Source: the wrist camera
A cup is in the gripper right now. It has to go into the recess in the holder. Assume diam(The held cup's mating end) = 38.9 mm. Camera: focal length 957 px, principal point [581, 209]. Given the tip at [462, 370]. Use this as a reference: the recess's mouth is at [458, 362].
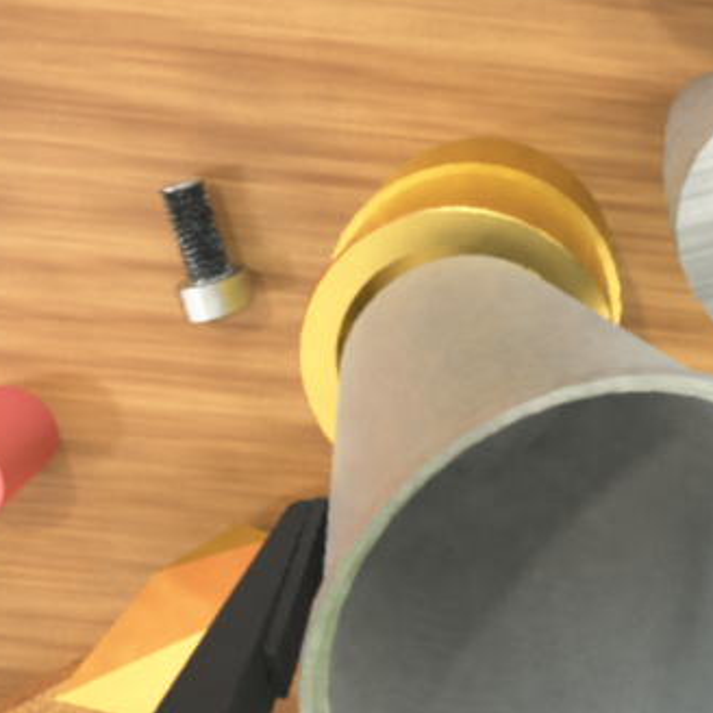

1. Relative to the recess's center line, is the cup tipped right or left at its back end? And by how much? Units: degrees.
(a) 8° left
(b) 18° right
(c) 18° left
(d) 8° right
b

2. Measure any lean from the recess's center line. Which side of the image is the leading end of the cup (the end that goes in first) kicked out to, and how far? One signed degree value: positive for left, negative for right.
18°

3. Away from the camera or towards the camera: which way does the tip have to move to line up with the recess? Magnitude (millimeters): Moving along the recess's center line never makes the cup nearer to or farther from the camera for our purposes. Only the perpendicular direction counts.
away, 3.7 mm

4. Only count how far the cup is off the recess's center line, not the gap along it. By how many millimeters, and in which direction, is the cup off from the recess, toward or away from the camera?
3.7 mm toward the camera

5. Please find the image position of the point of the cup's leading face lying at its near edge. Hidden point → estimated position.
[490, 256]

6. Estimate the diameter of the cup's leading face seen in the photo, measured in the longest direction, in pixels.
244 px

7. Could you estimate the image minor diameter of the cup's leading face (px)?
214 px

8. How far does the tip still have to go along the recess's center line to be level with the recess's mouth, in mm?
10.9 mm

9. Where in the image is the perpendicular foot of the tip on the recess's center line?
[451, 389]

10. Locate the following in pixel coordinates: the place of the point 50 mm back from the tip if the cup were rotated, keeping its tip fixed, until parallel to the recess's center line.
[415, 552]
